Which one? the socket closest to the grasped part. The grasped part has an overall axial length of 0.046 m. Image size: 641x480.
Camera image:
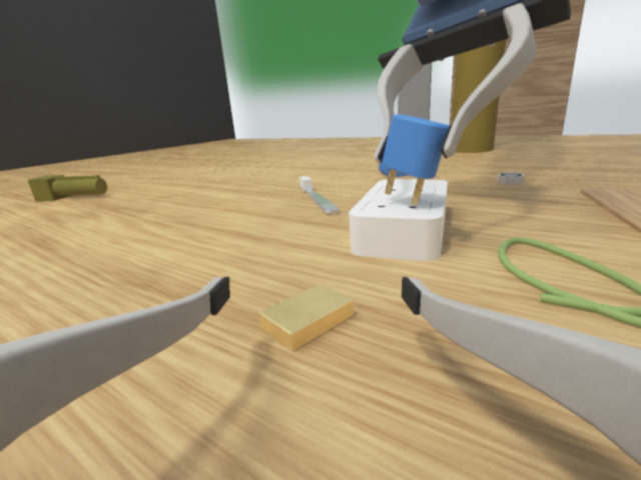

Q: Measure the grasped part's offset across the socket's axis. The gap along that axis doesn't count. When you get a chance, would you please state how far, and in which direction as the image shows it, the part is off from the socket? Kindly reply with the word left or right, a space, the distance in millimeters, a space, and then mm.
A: right 2.1 mm
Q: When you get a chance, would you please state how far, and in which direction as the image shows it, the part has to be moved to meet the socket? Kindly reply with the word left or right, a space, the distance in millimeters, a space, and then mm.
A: left 2.1 mm
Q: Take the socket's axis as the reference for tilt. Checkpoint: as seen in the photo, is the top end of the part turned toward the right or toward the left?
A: right
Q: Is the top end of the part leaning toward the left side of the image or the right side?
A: Right side
